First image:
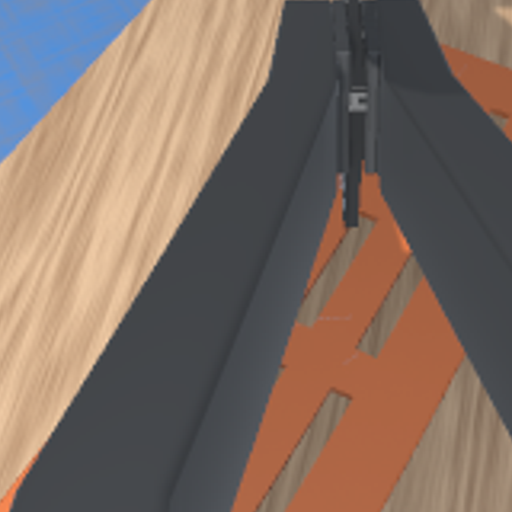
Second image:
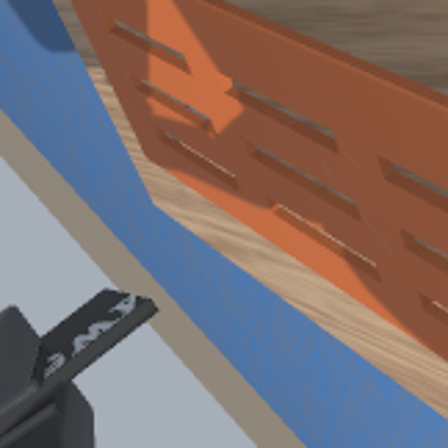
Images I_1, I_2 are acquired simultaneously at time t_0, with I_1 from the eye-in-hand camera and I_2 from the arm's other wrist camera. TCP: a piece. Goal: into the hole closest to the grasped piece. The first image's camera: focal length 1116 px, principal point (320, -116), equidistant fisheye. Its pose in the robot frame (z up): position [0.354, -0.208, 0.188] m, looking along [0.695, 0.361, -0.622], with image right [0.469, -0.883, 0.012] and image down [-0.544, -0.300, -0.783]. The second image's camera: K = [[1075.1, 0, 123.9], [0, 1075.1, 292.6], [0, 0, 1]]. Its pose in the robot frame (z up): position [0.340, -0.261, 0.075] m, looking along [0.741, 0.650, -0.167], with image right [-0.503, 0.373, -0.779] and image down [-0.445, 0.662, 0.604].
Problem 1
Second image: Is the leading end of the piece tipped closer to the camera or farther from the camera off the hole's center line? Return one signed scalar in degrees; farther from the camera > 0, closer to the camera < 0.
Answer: 0
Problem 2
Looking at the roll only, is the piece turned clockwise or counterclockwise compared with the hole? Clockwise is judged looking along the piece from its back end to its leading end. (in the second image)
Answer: counterclockwise
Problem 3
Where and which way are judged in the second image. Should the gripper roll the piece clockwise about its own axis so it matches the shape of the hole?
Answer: yes
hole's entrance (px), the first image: (336, 267)
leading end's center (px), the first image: (347, 164)
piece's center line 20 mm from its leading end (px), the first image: (351, 79)
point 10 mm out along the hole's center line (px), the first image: (337, 236)
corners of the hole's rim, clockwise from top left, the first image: (359, 209), (379, 218), (310, 328), (289, 318)
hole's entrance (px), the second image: (298, 177)
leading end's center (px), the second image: (130, 298)
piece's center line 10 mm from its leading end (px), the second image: (73, 342)
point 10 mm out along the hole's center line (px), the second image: (245, 218)
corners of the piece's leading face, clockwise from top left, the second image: (105, 287), (150, 297), (159, 310), (113, 298)
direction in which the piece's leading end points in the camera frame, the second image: [0.78, -0.60, 0.17]
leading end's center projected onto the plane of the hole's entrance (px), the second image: (294, 171)
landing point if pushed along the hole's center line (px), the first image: (341, 266)
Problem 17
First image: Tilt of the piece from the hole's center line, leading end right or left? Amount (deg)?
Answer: 0 degrees
